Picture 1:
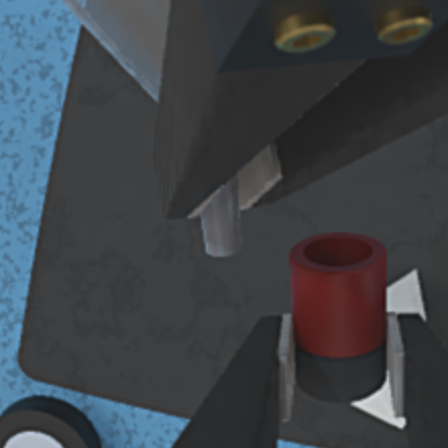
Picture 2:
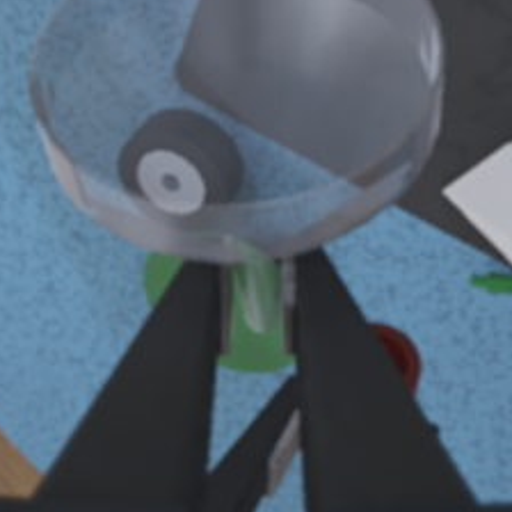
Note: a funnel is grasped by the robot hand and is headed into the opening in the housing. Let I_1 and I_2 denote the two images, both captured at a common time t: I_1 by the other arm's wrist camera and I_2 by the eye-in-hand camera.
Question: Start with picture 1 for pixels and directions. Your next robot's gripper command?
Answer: Tilt the funnel's tail end 2° right, pivoting on its leading end. Shift the funnel 2.1 cm right and 0.3 cm toward the camera. Then slide it straight in.
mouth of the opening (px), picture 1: [337, 251]
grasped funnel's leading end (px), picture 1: [224, 249]
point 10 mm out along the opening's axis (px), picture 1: [336, 199]
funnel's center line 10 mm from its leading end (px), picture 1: [218, 198]
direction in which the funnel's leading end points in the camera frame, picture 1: [0.06, 0.94, 0.34]
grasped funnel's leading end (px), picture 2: [264, 317]
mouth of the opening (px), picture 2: [371, 363]
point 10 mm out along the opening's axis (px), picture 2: [375, 333]
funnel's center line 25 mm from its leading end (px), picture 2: [254, 233]
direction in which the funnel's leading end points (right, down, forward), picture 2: [0.07, 0.73, 0.68]
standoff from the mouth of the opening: 0.0 cm
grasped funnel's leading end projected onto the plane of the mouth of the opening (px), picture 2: [264, 318]
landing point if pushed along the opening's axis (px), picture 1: [224, 251]
